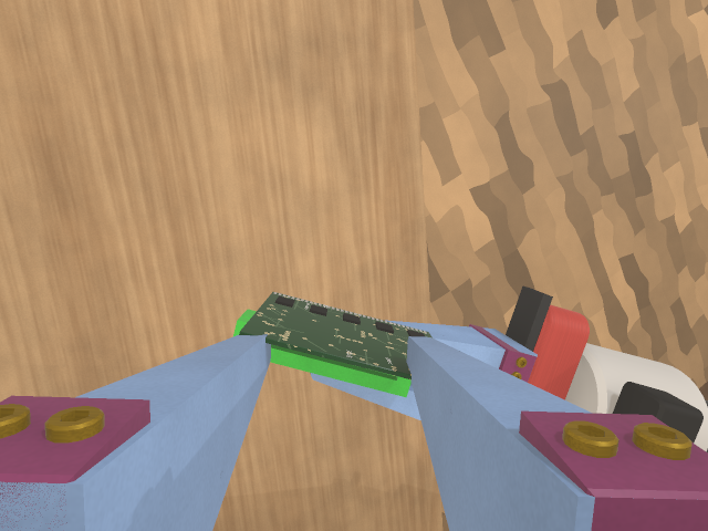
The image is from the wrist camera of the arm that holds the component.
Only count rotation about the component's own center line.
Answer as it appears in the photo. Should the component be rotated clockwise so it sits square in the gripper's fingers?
No
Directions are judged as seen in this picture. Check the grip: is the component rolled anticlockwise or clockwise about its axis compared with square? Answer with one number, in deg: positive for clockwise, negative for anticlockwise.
12.8
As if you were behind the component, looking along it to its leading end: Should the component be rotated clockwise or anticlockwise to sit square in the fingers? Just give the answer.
Anticlockwise
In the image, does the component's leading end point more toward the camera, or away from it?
Away
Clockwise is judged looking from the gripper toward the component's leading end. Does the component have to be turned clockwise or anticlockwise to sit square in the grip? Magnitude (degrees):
12.8 degrees anticlockwise
